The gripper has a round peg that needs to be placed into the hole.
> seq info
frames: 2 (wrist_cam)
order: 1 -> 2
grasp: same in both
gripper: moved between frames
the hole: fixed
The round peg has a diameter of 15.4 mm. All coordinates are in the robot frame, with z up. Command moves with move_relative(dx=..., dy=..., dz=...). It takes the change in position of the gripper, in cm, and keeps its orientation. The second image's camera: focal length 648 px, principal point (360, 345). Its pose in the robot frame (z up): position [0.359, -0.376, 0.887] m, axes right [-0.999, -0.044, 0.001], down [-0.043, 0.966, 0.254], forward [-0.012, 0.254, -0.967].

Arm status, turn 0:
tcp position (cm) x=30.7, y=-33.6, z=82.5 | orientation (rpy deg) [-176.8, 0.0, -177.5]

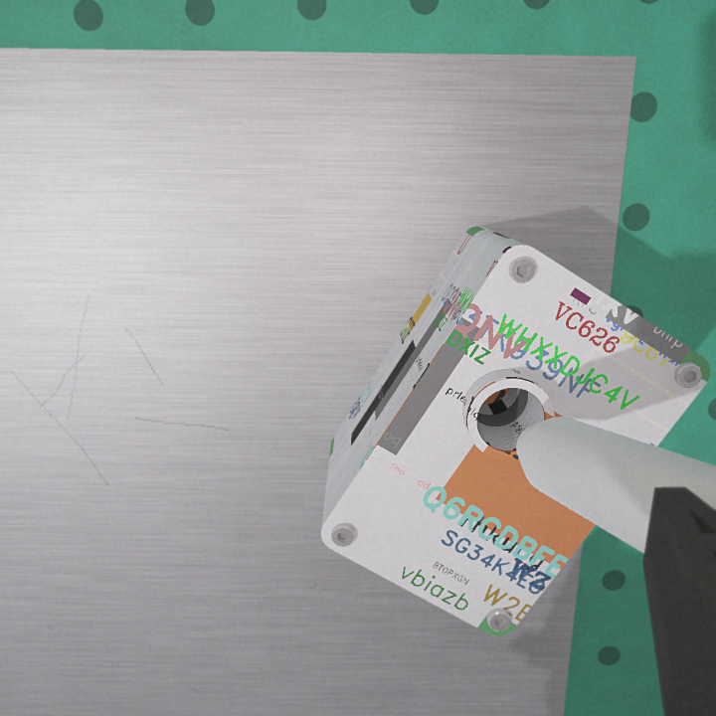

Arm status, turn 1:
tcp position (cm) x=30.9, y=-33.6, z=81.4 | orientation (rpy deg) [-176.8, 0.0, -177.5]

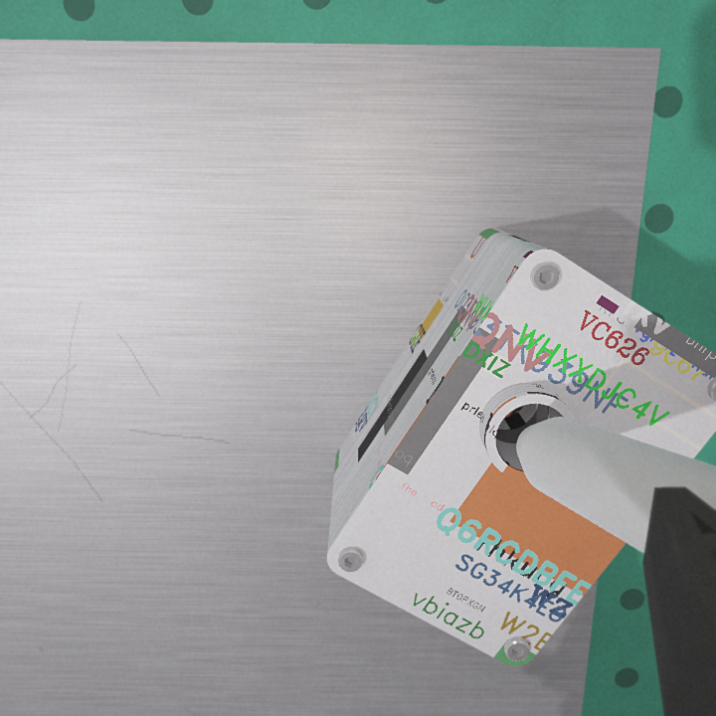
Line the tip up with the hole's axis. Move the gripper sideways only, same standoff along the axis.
move_relative(dx=0.0, dy=0.0, dz=0.0)
